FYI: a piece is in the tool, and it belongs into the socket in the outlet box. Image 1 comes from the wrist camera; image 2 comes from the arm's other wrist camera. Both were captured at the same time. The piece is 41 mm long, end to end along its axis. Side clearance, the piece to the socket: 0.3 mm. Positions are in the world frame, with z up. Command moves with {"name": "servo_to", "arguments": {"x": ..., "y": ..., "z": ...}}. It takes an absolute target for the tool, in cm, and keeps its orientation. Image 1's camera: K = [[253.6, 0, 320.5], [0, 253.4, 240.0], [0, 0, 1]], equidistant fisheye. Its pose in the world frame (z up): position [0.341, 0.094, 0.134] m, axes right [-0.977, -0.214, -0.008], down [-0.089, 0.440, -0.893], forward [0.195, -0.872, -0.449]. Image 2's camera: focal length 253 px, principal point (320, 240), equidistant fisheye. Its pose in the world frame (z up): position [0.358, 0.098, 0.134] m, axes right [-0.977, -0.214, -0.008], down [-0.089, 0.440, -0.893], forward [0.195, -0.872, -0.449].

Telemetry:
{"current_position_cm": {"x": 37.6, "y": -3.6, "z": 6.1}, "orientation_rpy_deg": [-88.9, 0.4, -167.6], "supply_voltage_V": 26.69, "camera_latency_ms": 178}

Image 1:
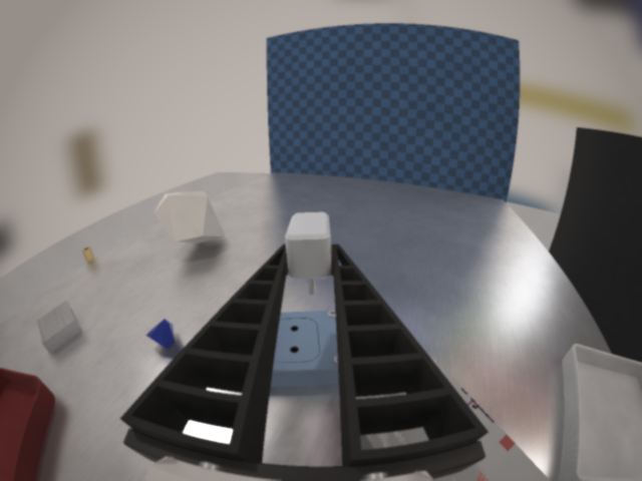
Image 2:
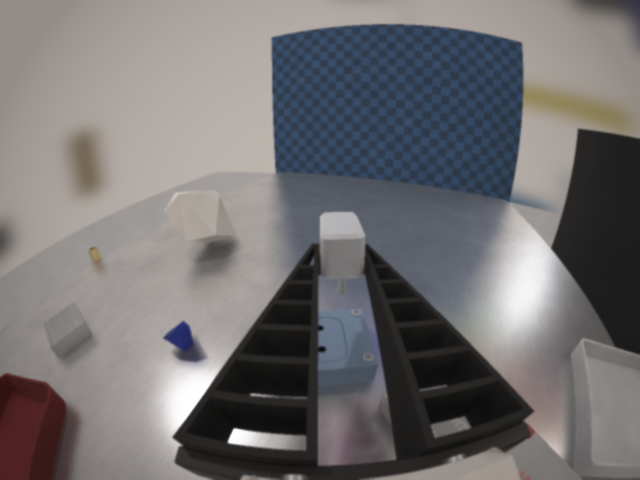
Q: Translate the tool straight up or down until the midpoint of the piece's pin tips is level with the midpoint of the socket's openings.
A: {"name": "servo_to", "arguments": {"x": 37.6, "y": -3.6, "z": 2.7}}
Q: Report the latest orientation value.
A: [-88.9, 0.4, -167.6]
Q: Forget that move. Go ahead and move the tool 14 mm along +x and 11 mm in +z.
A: {"name": "servo_to", "arguments": {"x": 39.0, "y": -3.6, "z": 7.2}}
